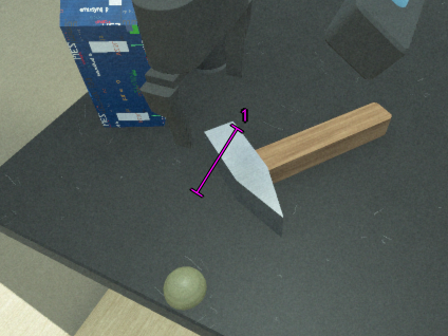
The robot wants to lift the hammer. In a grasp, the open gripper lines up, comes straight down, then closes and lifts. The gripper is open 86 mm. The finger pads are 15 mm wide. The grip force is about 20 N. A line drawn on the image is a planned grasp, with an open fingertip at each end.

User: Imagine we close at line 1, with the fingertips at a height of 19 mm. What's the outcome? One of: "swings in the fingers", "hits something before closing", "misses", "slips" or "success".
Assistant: swings in the fingers
